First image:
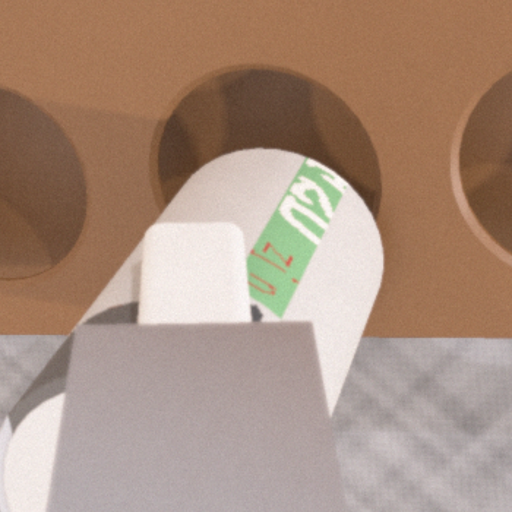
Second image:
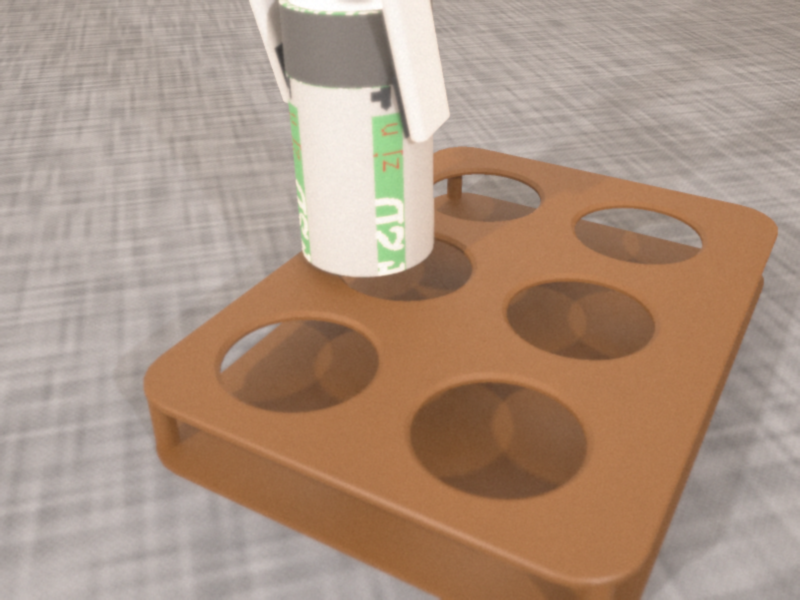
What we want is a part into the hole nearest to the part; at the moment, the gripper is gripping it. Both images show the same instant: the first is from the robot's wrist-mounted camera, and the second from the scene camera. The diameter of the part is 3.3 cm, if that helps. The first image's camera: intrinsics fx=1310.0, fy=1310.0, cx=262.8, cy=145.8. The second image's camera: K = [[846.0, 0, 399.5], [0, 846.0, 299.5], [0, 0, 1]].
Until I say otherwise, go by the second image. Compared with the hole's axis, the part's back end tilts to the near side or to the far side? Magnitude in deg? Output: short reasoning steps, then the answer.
Tip at (368, 245)
50 mm back along its center line: (358, 45)
If it were straight, that would be at (364, 47)
The difference has a component of 1.5 px to the far side
At about 1.33 px/mm, that's 1.5 / 1.33 = 1.1 mm
Its back end leans asin(1.1 / 50) = 1° that way, so its tip points to the near side
Answer: Far side, 1 degree

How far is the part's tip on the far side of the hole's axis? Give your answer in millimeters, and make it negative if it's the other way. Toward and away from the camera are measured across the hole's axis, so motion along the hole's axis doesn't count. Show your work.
The second image: tip at (368, 245), hole at (405, 262)
The first image: tip at (273, 250), hole at (262, 179)
Let g be the gap along the axis, d the offset away from the second image's camera, and s the offset to the right in the second image
s ≈ -9.5 mm
In the second image it looks 4.3 mm out along the axis: 0.86 g + 0.51 d + 0.01 s = 4.3
In the first image it looks 7.7 mm out along the axis: 0.45 g + 0.84 d - 0.3 s = 7.7
Solving: g = 2.5 mm, d = 4.4 mm
Answer: 4.4

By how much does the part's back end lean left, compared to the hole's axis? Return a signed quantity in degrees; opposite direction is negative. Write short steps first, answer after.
Tip at (368, 245)
50 mm back along its center line: (358, 45)
If it were straight, that would be at (364, 47)
The difference has a component of 6.2 px left
At about 4.53 px/mm, that's 6.2 / 4.53 = 1.4 mm
Its back end leans asin(1.4 / 50) = 2° that way, so its tip points right
Answer: 2
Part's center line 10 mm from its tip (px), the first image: (256, 282)
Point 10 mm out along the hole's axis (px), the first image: (244, 205)
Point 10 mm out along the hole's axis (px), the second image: (406, 227)
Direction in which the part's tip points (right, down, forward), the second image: [0.02, 0.85, 0.53]
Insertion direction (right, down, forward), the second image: [0.00, 0.84, 0.55]
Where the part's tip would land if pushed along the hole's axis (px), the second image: (368, 253)
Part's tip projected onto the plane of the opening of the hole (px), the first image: (278, 243)
